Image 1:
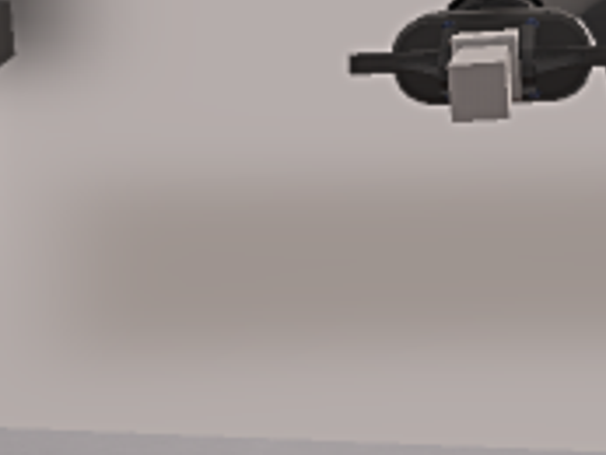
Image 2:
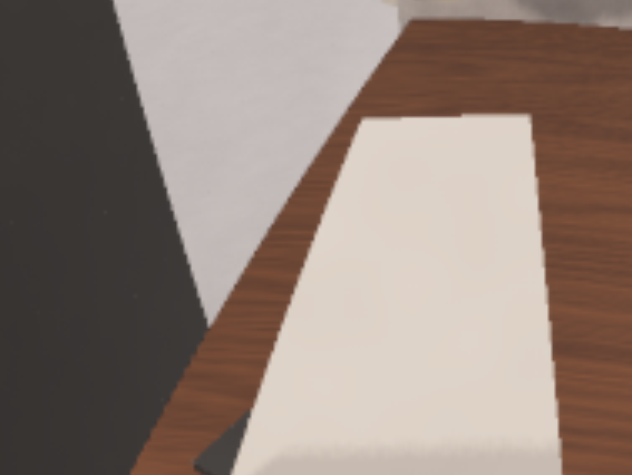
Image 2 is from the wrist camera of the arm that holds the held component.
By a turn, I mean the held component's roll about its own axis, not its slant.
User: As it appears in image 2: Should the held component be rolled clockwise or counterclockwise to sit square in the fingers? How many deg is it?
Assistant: 2° counterclockwise
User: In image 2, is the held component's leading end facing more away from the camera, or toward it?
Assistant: away
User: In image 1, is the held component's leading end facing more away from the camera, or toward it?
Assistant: toward
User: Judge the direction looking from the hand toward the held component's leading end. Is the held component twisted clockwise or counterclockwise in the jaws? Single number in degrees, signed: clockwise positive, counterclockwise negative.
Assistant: 2
